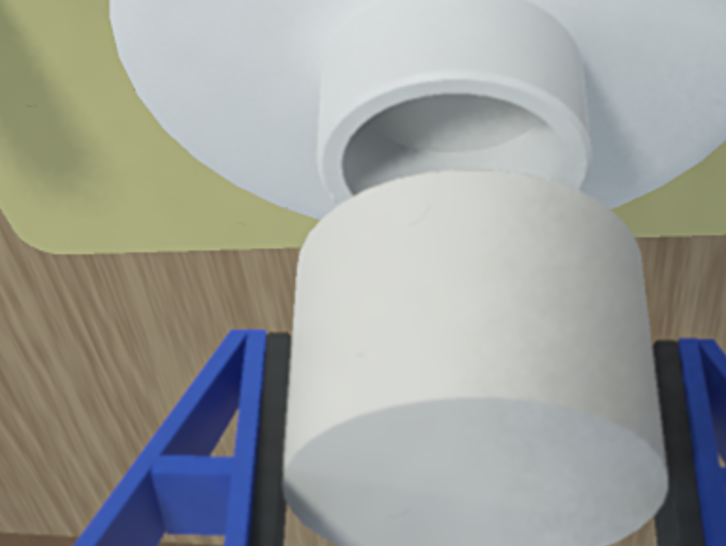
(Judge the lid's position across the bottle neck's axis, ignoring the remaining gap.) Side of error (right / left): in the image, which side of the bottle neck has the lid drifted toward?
Right
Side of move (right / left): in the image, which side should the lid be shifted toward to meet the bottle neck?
Left
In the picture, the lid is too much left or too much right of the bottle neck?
Too much right
